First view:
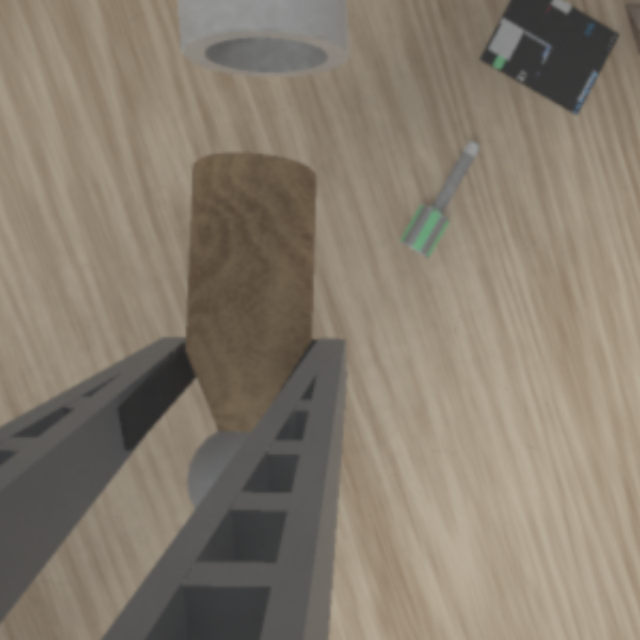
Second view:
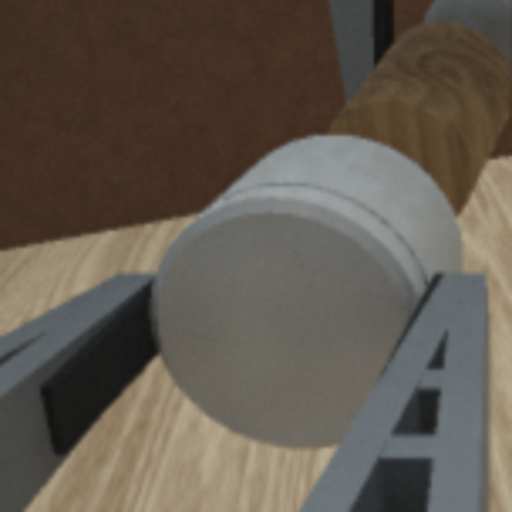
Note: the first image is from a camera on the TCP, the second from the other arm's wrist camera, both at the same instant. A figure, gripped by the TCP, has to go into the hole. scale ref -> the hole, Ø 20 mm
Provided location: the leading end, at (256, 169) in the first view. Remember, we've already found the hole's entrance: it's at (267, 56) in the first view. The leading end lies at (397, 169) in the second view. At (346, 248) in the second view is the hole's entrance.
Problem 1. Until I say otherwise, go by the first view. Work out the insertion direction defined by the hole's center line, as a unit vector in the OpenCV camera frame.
[-0.04, -1.00, -0.05]

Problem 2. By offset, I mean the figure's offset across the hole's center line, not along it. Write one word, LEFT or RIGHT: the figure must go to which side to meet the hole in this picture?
RIGHT

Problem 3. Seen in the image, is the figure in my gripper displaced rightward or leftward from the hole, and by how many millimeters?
Leftward, 3 mm

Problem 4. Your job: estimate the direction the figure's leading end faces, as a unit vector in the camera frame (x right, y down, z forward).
[0.01, -1.00, 0.08]

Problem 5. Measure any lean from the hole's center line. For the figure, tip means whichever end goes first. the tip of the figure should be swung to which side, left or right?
left

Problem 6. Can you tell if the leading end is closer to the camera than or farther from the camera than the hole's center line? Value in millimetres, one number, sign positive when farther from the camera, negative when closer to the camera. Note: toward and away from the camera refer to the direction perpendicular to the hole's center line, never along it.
-3

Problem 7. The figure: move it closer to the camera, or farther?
Farther

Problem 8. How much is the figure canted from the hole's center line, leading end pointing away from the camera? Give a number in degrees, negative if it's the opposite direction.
7

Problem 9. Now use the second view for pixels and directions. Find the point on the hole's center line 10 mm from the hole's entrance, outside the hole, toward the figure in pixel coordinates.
(367, 220)

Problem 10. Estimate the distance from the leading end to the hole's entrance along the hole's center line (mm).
19

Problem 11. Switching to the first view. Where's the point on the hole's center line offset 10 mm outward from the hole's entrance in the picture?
(270, 116)

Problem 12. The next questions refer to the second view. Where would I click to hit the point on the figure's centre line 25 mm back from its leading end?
(441, 97)

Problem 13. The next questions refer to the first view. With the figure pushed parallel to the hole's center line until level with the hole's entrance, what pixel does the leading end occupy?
(249, 50)

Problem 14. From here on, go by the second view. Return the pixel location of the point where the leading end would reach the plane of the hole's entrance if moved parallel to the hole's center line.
(360, 218)
